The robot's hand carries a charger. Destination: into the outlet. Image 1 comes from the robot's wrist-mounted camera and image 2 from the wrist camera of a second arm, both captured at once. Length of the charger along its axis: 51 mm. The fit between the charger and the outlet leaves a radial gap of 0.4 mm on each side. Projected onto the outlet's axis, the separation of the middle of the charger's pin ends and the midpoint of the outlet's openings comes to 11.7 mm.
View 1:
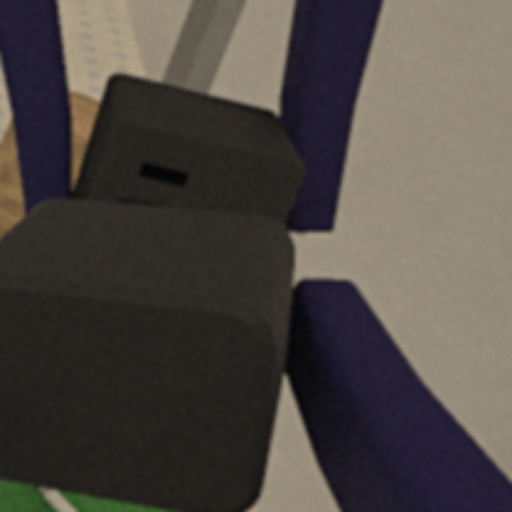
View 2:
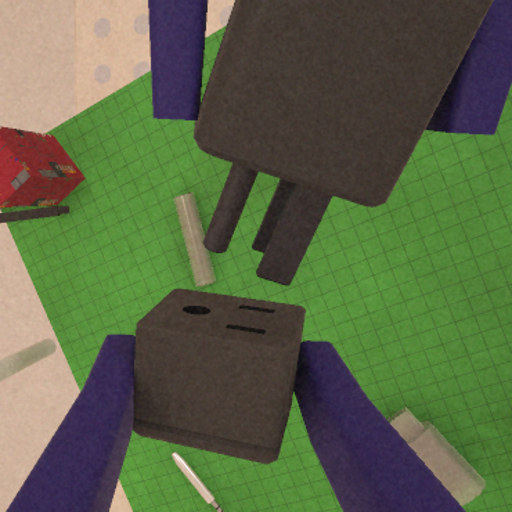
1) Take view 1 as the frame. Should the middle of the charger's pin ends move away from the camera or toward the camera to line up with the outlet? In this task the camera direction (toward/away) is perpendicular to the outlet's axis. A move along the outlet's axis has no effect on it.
Away
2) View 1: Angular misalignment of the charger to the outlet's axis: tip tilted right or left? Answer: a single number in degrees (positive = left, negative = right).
-12
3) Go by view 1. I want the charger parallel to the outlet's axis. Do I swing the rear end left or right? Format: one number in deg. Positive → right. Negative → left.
12
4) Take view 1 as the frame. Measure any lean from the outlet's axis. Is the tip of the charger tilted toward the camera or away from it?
away
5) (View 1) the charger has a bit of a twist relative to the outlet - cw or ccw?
ccw
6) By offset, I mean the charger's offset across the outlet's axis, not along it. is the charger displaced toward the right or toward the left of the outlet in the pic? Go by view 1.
toward the left
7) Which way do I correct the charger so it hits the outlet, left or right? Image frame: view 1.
right
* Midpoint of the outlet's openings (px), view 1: (183, 220)
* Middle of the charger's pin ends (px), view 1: (176, 251)
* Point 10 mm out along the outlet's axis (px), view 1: (190, 250)
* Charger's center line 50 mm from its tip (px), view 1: (95, 394)
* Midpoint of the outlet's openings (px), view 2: (225, 314)
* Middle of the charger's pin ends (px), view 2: (243, 258)
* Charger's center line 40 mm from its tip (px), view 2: (338, 32)
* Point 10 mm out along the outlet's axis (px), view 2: (230, 265)
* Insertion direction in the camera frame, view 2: [-0.04, 0.93, 0.35]
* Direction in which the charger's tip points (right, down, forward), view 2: [-0.28, 0.82, 0.50]
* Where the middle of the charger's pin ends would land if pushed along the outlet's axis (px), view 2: (237, 316)
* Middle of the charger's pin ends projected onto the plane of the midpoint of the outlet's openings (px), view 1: (169, 216)
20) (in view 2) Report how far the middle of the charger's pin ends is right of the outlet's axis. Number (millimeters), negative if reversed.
2
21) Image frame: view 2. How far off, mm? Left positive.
-2 mm
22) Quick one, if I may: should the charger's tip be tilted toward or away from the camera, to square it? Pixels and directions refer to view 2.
Toward
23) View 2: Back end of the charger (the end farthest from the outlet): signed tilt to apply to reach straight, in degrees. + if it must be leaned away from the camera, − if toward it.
8°
